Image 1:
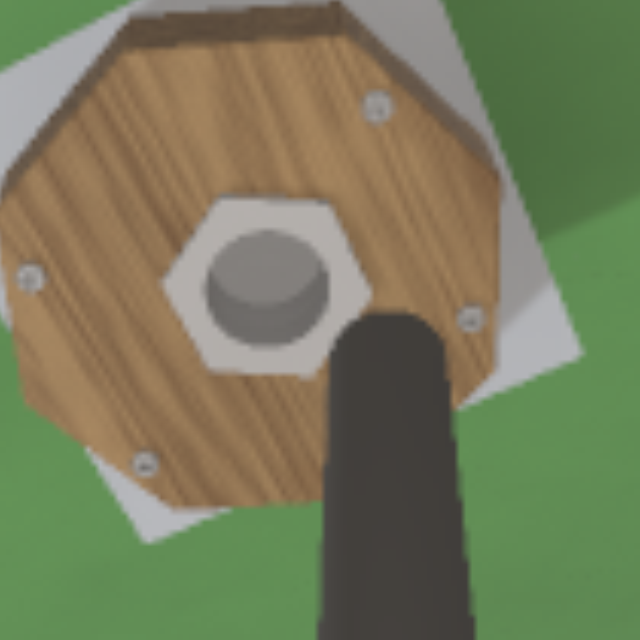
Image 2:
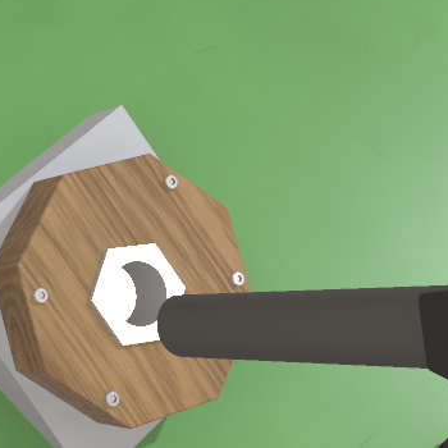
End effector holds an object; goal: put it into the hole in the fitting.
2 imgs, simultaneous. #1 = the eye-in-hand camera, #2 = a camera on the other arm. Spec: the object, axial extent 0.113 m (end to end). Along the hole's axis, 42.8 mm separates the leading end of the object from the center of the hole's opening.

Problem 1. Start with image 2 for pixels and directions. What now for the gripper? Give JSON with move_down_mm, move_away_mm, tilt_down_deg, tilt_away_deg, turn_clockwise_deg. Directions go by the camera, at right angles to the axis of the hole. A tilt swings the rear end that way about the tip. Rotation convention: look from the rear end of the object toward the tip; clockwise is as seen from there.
{"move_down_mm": -9.5, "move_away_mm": 14.6, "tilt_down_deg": 0, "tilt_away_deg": -4, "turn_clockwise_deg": 0}
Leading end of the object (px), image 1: (387, 364)
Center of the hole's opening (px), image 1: (267, 290)
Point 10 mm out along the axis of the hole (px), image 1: (269, 315)
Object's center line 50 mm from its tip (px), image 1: (393, 547)
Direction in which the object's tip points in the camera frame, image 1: [0.06, -0.59, 0.80]
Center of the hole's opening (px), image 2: (139, 293)
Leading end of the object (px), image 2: (181, 325)
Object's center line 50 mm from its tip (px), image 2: (321, 326)
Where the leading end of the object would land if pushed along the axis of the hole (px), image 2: (101, 324)
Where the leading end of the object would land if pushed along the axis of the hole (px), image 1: (365, 251)
